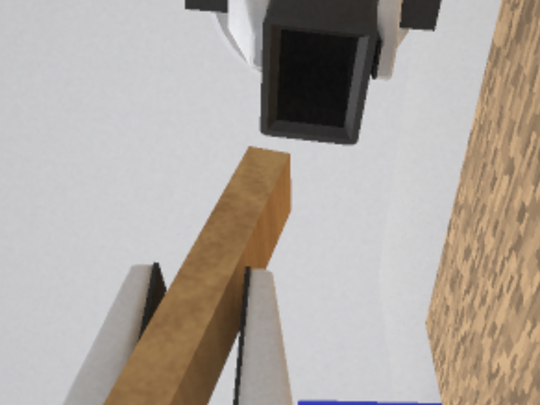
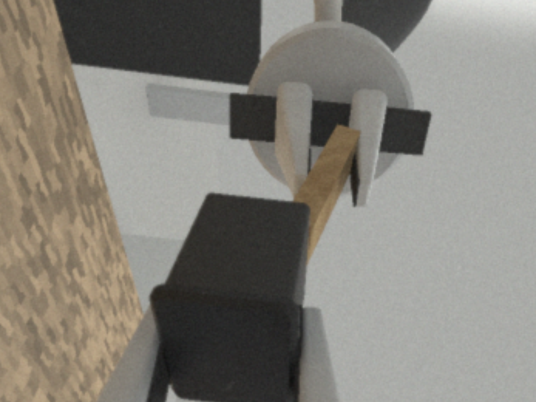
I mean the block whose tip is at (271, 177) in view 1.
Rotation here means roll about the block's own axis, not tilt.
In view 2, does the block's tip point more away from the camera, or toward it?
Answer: Toward
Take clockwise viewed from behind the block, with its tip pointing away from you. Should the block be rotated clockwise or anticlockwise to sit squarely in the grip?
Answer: Clockwise
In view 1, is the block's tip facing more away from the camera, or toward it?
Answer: Away
